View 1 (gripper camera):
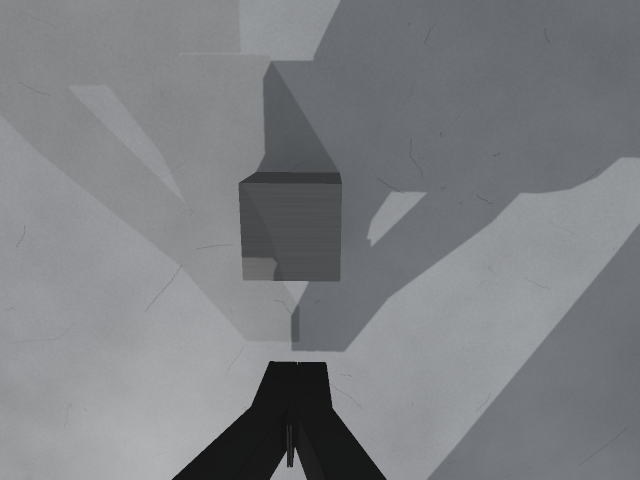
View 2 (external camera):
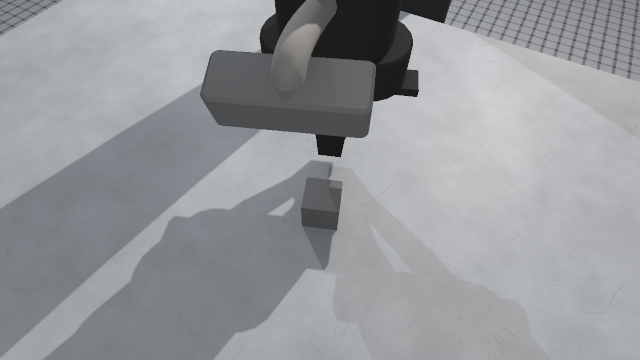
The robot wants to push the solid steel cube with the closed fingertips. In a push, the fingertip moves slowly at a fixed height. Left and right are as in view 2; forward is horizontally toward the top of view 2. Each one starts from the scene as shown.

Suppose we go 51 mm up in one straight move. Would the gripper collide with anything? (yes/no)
no

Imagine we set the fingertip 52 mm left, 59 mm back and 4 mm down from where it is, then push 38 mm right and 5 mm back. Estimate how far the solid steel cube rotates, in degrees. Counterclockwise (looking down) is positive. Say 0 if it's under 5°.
31

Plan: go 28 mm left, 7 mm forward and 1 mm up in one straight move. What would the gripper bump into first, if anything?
Nothing

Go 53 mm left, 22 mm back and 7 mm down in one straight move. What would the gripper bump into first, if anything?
Nothing
